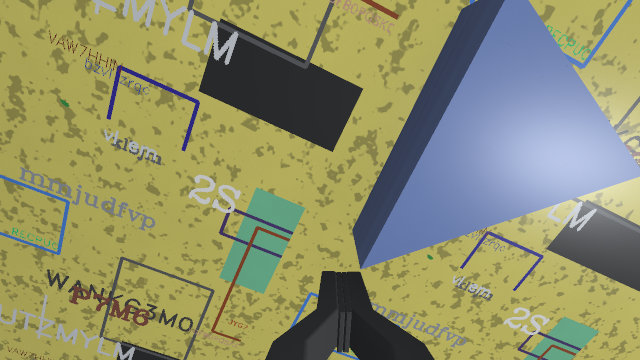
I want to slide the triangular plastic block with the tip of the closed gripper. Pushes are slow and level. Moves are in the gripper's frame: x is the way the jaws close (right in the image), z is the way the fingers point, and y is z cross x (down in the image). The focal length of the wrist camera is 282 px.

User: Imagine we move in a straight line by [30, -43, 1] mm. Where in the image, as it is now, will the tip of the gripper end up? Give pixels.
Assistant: [419, 204]

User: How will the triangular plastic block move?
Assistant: It slides, and turns clockwise by about 25° (seen from above).

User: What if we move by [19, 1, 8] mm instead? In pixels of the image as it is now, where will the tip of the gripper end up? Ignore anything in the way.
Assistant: [377, 279]

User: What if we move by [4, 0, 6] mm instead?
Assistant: [347, 281]
